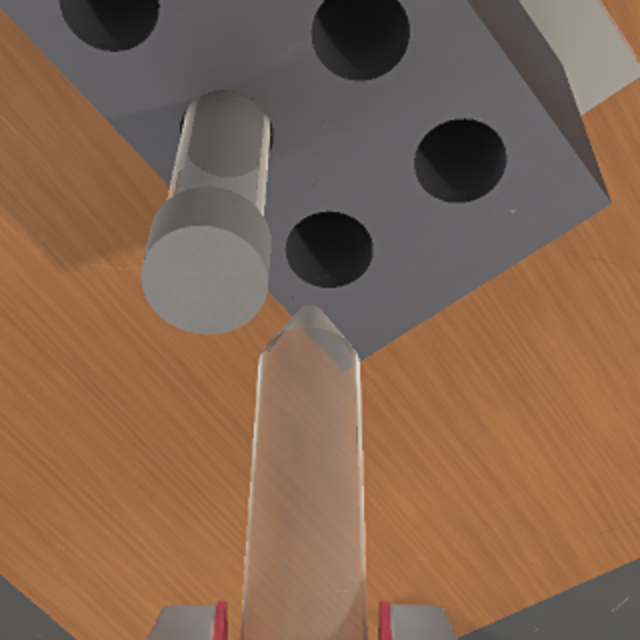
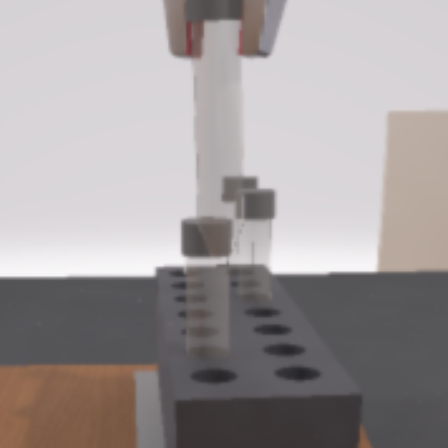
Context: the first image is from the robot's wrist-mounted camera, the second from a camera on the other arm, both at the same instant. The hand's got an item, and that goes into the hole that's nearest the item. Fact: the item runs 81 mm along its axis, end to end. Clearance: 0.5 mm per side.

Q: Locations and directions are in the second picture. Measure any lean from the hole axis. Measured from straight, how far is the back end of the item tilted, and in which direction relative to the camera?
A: 2°, toward the camera
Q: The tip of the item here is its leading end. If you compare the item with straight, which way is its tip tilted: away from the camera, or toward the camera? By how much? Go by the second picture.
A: Away from the camera, 2 degrees
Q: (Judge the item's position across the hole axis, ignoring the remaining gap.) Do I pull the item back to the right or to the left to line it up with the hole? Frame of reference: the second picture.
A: left
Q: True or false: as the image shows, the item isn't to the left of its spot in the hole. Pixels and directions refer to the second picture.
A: True
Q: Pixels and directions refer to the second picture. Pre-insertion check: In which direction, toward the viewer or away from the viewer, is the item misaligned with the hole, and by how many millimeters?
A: Away from the viewer, 9 mm
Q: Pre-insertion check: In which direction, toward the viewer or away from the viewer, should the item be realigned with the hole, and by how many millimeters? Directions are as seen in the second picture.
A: Toward the viewer, 9 mm
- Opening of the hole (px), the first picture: (329, 250)
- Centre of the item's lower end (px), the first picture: (310, 314)
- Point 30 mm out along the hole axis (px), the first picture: (329, 349)
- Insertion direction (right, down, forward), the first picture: [0.01, -0.63, 0.78]
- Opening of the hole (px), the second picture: (213, 376)
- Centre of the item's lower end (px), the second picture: (221, 265)
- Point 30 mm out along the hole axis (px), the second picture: (213, 283)
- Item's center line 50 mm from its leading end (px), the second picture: (218, 96)
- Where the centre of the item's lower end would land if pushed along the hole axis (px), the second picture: (221, 367)
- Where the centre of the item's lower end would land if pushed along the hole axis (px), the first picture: (313, 204)
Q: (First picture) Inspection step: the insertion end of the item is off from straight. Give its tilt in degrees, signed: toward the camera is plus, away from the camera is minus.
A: 3°
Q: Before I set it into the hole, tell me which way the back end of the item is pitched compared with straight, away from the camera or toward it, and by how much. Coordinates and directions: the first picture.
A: Away from the camera by 3°
